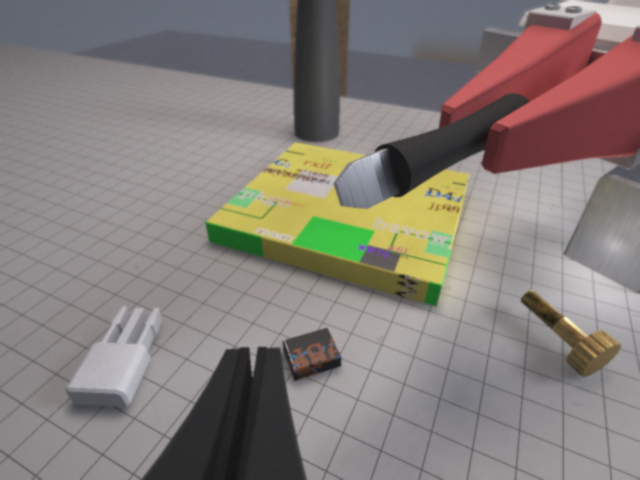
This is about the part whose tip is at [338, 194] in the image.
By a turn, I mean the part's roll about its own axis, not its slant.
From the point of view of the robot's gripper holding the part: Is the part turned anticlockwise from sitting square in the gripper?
no
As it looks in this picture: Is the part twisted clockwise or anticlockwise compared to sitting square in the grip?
anticlockwise
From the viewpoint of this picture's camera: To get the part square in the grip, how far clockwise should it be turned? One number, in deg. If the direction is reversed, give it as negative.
27
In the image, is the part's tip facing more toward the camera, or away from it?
toward
